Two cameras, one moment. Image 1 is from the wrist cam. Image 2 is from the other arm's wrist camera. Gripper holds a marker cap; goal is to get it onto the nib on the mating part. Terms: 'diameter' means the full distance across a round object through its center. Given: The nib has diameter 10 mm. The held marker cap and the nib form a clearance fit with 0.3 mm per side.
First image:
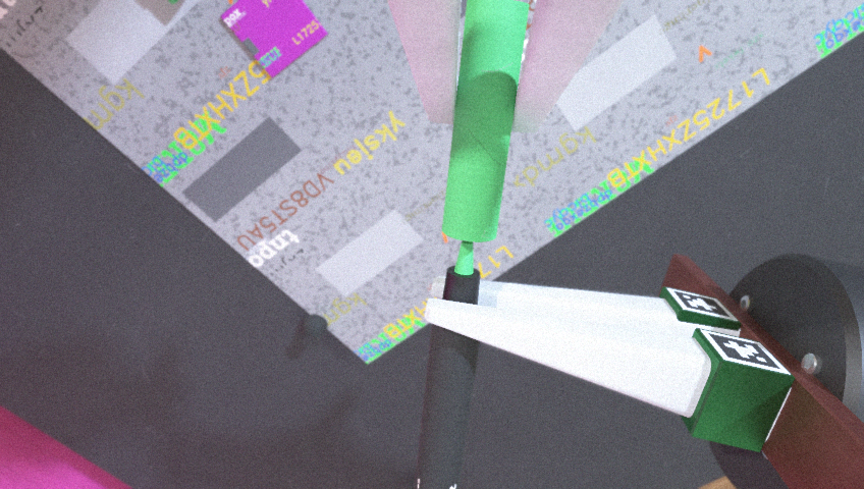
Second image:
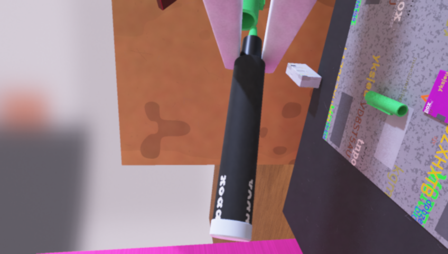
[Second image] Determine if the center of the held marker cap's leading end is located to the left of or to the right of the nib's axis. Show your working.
Leading end at (243, 20), nib at (253, 28)
Gap along the axis ≈ 3.8 mm
Pushed straight on, it lands at (242, 27)
Its miss has a component of 11.3 px left
Scale that way ≈ 2.12 px/mm
Offset = 11.3 / 2.12 = 5.3 mm
Final answer: Left

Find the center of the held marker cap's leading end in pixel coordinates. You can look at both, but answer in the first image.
(468, 233)

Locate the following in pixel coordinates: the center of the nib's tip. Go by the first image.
(467, 242)

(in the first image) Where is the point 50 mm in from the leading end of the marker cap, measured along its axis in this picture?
(496, 19)

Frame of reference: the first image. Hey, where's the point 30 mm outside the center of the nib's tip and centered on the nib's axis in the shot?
(482, 125)

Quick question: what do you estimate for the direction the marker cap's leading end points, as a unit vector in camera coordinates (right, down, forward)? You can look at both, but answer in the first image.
[-0.10, 0.95, 0.31]

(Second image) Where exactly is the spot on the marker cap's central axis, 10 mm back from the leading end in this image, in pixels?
(245, 5)

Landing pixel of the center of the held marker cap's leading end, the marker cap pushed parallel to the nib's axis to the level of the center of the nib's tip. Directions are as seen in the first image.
(467, 248)
